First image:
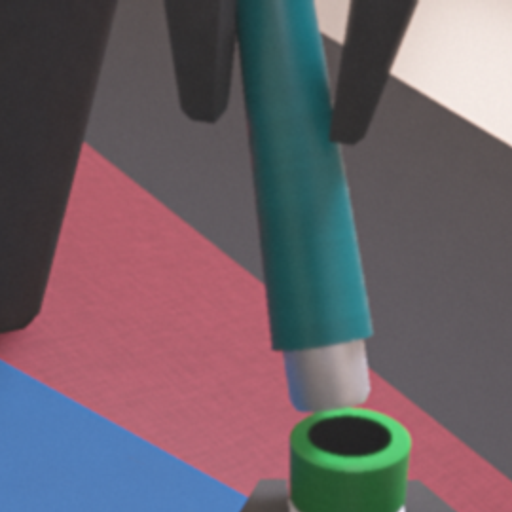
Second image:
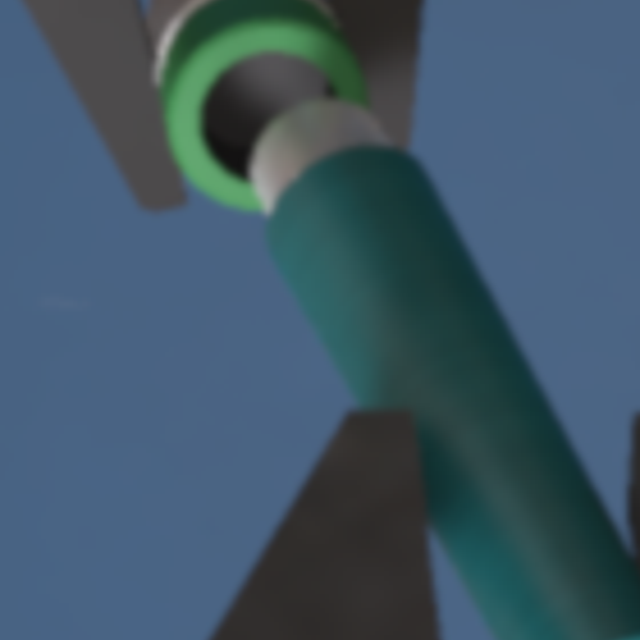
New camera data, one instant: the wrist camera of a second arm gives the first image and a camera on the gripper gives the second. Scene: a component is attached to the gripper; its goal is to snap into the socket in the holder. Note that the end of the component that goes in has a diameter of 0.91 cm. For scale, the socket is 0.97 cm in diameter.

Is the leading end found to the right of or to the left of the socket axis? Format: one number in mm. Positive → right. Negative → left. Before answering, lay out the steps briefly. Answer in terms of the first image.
Leading end at [330, 404], socket at [349, 435]
Gap along the axis ≈ 3.3 mm
Pushed straight in, it lands at [329, 429]
Its miss has a component of 20.4 px left
Scale that way ≈ 8.81 px/mm
Offset = 20.4 / 8.81 = 2.3 mm
Final answer: -2.3
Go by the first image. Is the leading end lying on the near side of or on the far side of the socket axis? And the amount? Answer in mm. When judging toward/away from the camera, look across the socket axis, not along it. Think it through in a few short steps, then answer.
The first image: leading end at [330, 404], socket at [349, 435]
The second image: leading end at [312, 148], socket at [269, 119]
Let g be the gap along the axis, d the offset away from the first image's camera, and s the offset to the right in the first image
s ≈ -2.3 mm
In the first image it looks 3.5 mm out along the axis: 0.86 g + 0.51 d + 0.01 s = 3.5
In the second image it looks 2.7 mm out along the axis: 0.37 g + 0.91 d - 0.18 s = 2.7
Solving: g = 3.4 mm, d = 1.1 mm
Final answer: 1.1 mm to the far side
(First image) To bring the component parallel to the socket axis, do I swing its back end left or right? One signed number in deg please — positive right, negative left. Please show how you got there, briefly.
Leading end at [330, 404]
30 mm back along its center line: [291, 129]
If it were straight, that would be at [341, 128]
The difference has a component of 53.9 px left
At about 10.01 px/mm, that's 53.9 / 10.01 = 5.4 mm
Its back end leans asin(5.4 / 30) = 10° that way, so its leading end points right
Final answer: 10
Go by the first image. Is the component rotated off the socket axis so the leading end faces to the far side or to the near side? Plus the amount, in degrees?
18 degrees to the near side
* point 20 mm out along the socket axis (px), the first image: [359, 267]
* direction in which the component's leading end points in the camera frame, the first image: [0.17, 0.96, 0.22]
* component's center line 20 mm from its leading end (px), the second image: [423, 348]
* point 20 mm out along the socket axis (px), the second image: [309, 239]
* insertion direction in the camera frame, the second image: [-0.08, -0.46, 0.89]
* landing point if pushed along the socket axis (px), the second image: [305, 130]
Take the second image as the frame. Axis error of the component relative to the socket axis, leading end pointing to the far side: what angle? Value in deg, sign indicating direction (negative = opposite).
-19
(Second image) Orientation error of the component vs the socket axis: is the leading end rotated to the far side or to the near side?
near side
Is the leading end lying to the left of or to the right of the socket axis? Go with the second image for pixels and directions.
right
